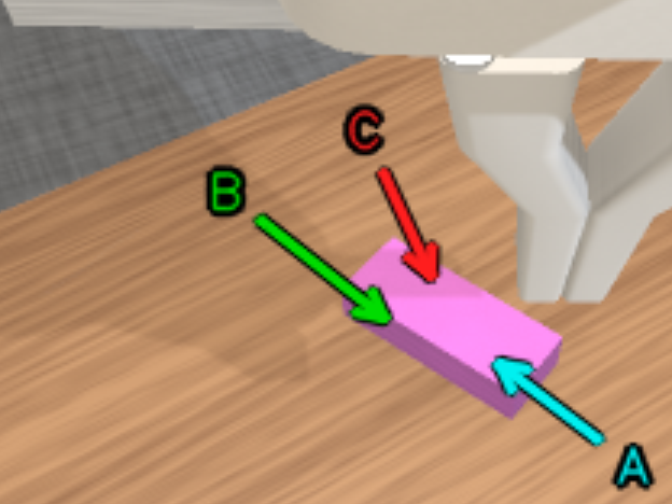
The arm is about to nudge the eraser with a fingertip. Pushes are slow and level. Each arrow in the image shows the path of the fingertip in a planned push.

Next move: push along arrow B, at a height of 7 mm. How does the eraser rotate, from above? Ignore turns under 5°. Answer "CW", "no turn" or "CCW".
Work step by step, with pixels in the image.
The push goes from [260, 220] to [384, 318].
In the image, it goes mostly right.
The center of mass is at [450, 325].
The push's line passes below the center of mass.
Pushing right, below the center of mass, turns it counterclockwise.
Answer: CCW
